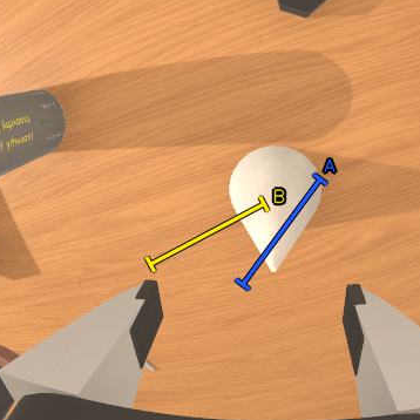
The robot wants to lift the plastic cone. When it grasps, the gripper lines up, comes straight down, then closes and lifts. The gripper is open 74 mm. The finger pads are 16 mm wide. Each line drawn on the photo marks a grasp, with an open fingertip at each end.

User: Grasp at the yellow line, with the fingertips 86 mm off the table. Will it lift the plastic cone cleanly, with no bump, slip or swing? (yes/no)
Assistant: no
